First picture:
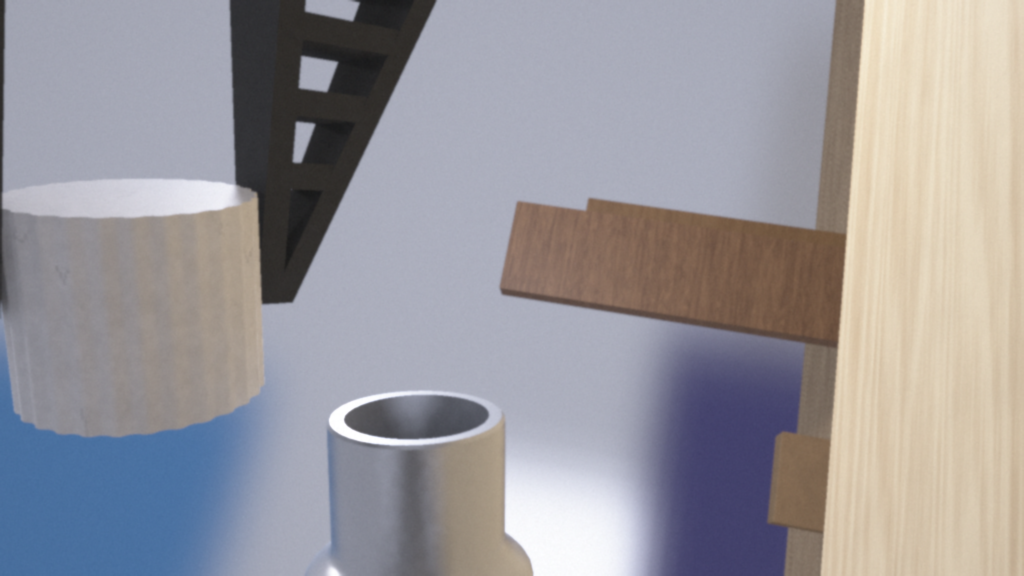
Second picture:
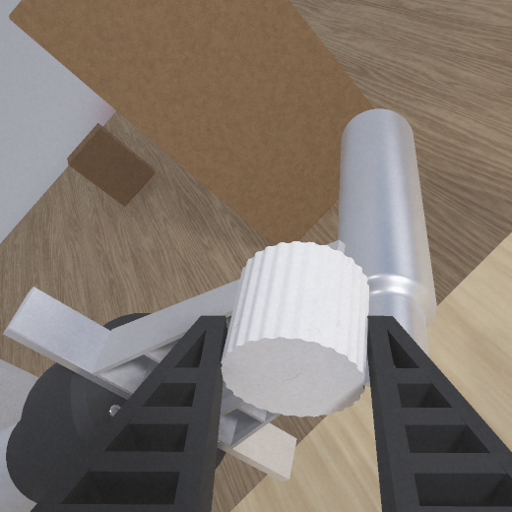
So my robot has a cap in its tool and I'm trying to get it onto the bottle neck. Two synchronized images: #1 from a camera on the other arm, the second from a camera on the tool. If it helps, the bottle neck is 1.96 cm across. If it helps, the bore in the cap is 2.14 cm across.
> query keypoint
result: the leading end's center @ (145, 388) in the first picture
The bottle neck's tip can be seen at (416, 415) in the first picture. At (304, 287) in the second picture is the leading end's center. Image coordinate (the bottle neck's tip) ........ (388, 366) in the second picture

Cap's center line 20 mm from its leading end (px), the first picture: (132, 218)
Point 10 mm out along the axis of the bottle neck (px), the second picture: (389, 401)
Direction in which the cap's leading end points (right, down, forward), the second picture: [0.12, -0.75, 0.65]
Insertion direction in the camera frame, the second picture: [0.09, -0.68, 0.73]
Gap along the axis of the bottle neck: 1.5 mm
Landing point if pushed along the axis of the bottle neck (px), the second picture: (304, 282)
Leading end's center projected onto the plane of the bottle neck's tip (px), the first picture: (146, 400)

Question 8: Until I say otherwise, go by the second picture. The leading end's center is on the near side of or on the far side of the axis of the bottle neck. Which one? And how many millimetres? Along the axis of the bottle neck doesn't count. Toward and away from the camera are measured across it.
Near side, 26.8 mm

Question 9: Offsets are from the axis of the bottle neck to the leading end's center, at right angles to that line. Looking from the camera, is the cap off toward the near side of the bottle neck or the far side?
Near side

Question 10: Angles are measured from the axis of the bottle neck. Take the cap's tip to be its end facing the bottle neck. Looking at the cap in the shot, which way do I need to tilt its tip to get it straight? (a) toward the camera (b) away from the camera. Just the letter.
b
